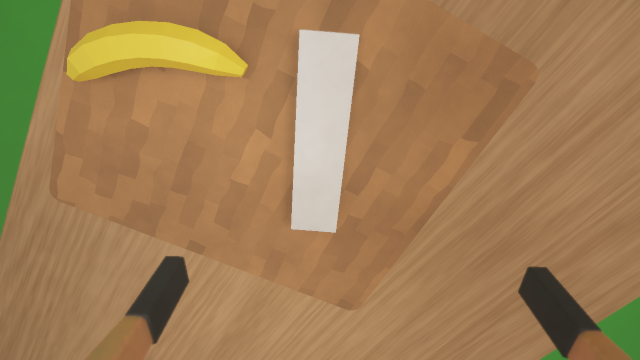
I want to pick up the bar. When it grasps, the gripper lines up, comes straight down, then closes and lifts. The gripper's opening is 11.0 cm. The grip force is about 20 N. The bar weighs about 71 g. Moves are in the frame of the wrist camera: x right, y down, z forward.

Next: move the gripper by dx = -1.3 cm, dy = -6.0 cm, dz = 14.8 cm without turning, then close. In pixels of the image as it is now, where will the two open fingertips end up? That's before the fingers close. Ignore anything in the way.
(248, 141) and (387, 144)

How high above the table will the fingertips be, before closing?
0.4 cm

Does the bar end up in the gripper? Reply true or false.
true

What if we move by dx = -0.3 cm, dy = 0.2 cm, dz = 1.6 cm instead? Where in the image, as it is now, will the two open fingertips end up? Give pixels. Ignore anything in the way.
(197, 262) and (487, 271)

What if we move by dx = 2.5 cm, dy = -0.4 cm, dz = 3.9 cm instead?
(277, 236) and (522, 243)
